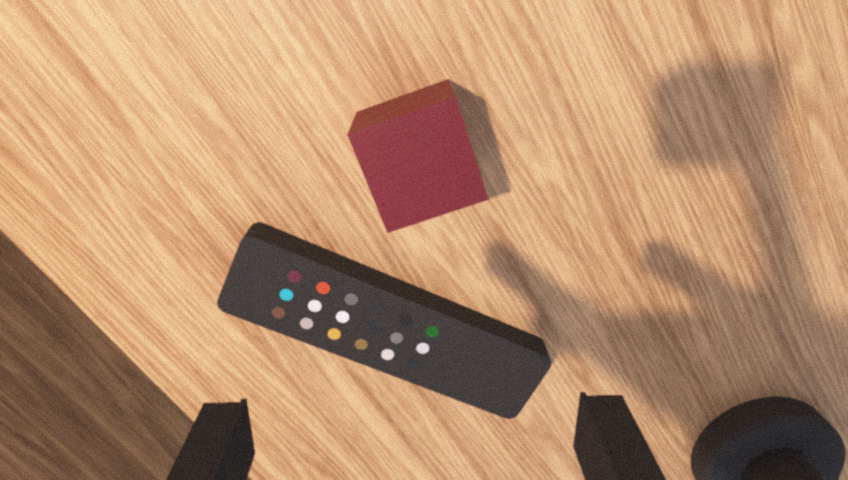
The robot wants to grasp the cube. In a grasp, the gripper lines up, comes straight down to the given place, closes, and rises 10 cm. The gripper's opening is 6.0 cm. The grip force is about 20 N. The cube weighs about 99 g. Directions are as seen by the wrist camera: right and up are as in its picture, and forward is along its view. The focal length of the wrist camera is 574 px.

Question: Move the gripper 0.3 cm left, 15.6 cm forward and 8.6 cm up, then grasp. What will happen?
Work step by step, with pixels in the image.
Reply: Open fingertips: [347, 126] and [478, 125]
Their height above the table: 2.6 cm
Way in: clear.
The fingers overlap it by 2.2 cm from their tips.
Width at the pads: 5.2 cm
Once gripped, the pads press on it about 10° from head-on.
Weight: about 99 g
Center of mass: [418, 153], 1.5 cm horizontally from the middle of where it's gripped
The pads can hold that.
Answer: It's held firmly, and lifts cleanly.

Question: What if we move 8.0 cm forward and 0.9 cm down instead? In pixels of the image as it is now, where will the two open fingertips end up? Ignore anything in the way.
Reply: [325, 375] and [511, 371]

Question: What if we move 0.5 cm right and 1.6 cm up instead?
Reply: [278, 337] and [603, 332]

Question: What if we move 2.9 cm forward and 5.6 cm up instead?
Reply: [288, 148] and [543, 145]

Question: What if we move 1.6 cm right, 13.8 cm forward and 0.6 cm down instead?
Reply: [386, 334] and [527, 332]

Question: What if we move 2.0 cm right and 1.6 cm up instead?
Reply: [362, 340] and [685, 335]

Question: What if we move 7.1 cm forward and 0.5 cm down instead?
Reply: [320, 366] and [515, 362]

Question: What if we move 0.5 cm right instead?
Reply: [279, 425] and [604, 419]
